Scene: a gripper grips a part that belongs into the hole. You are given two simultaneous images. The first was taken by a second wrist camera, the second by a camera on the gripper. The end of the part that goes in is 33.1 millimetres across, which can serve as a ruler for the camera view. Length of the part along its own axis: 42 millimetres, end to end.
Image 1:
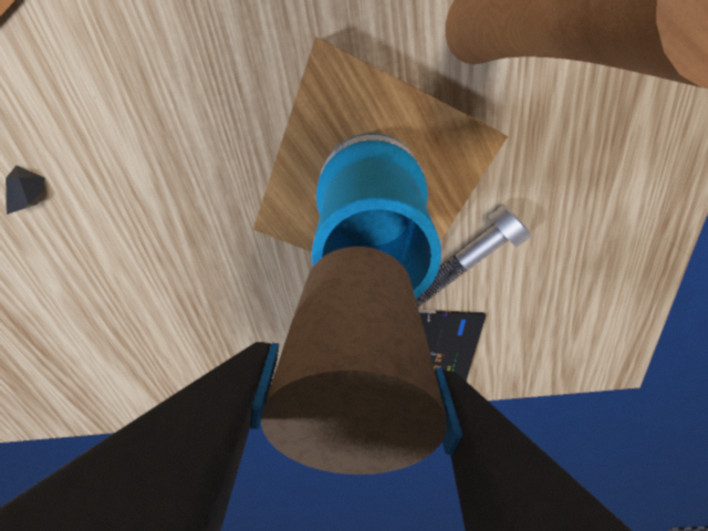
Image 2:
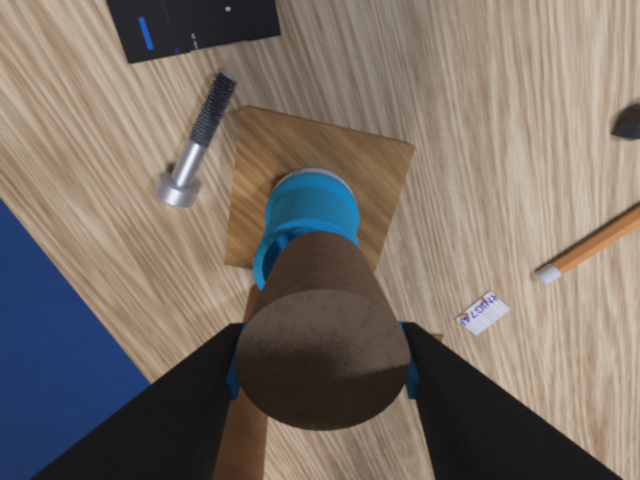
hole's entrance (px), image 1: [376, 260]
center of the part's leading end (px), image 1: [358, 291]
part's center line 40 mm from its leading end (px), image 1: [353, 421]
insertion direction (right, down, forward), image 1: [0.02, -0.52, 0.86]
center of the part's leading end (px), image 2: [321, 274]
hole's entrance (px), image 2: [308, 271]
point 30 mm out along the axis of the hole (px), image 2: [304, 324]
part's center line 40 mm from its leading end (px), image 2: [322, 360]
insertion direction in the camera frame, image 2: [0.00, -0.40, 0.92]
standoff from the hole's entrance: 11.2 mm
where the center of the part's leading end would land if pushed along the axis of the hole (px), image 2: [320, 259]
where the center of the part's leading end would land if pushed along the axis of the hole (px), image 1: [358, 270]
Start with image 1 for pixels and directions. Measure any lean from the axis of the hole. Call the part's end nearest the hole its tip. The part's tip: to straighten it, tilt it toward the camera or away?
Away, by 4°.
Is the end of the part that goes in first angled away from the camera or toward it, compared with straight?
toward
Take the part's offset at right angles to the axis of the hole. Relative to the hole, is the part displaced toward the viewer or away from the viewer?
Away from the viewer
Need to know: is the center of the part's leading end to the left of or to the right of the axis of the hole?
left
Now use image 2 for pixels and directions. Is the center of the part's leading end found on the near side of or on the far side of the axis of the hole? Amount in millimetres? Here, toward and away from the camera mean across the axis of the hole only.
near side, 5.0 mm
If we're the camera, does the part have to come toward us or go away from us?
away from us
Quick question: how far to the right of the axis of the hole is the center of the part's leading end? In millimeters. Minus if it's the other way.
4.4
